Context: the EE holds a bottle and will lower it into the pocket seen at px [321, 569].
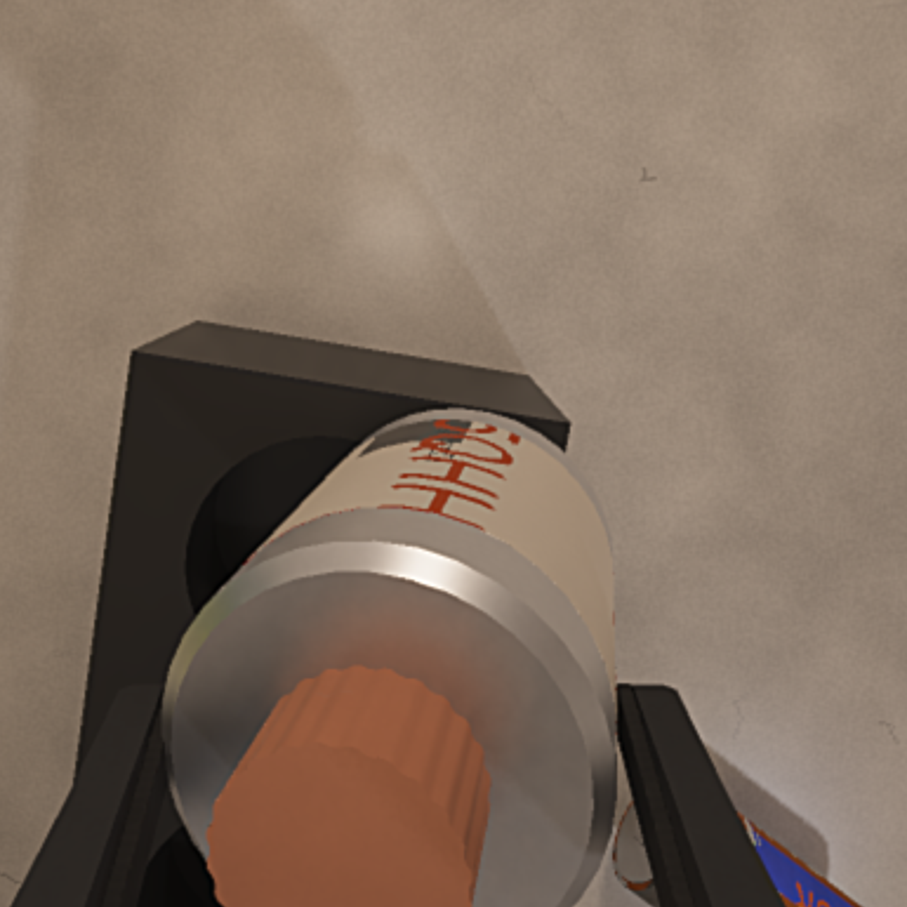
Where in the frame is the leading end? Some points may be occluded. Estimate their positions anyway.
(462, 548)

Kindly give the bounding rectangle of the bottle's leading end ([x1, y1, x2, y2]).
[334, 420, 597, 672]

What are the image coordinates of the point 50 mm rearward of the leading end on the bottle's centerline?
(385, 743)

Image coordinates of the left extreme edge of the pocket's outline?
(185, 565)

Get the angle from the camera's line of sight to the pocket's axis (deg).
21°

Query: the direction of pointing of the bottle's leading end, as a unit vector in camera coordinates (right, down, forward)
[0.21, -0.16, 0.96]

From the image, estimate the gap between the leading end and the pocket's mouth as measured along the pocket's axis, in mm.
13 mm

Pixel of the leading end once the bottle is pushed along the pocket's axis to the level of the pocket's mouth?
(456, 521)

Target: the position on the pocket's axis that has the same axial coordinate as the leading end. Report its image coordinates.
(314, 601)

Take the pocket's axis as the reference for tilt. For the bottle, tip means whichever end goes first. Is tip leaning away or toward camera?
toward

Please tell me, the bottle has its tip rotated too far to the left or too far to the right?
Too far to the right.

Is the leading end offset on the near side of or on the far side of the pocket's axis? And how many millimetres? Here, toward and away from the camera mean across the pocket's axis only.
Near side, 9 mm

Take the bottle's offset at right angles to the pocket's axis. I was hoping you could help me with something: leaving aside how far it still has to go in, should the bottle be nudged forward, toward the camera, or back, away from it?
back
